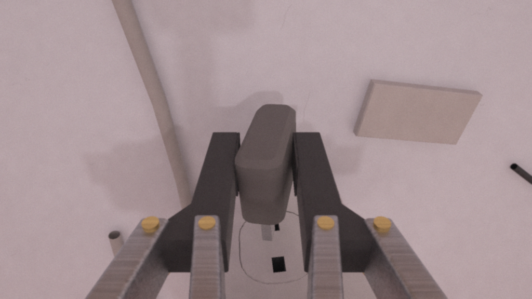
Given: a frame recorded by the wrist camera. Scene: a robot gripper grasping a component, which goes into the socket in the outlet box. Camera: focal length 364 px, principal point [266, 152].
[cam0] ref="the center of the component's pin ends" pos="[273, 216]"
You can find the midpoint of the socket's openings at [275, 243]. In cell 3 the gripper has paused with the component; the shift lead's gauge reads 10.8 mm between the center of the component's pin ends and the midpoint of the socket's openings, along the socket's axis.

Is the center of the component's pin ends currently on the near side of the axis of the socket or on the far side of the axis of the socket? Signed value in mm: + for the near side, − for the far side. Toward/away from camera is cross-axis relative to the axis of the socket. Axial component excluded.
-5.8
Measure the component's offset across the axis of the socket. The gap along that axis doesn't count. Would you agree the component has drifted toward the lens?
No
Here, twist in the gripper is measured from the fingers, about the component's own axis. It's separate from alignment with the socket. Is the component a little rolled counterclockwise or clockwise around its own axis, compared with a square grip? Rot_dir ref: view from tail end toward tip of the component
Clockwise
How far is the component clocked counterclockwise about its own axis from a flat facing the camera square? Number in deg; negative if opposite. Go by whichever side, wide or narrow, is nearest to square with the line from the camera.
-13
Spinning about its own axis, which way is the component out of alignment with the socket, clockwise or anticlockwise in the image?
It's out clockwise.
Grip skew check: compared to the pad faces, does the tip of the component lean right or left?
Right
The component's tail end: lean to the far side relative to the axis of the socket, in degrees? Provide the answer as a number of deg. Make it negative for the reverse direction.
+1
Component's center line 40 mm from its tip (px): [268, 139]
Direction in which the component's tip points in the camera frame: [0.06, 0.82, 0.57]
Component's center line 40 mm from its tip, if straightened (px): [268, 141]
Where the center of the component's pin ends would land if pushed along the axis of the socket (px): [274, 233]
